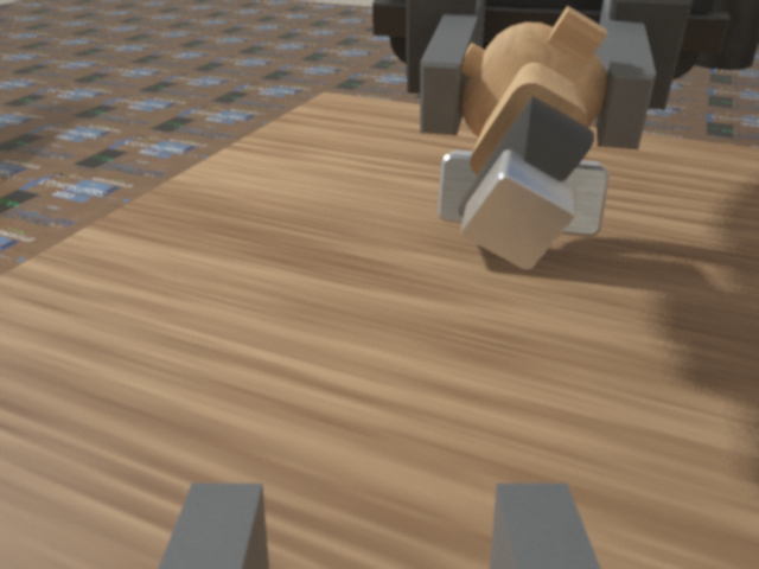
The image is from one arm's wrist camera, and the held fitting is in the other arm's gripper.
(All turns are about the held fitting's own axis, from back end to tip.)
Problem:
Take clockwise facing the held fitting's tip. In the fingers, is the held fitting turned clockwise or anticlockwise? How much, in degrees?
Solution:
clockwise, 27°
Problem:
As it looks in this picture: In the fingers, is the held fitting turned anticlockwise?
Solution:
no
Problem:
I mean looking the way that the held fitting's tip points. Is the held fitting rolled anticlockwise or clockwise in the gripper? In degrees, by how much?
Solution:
anticlockwise, 27°
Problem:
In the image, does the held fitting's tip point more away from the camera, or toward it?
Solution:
toward
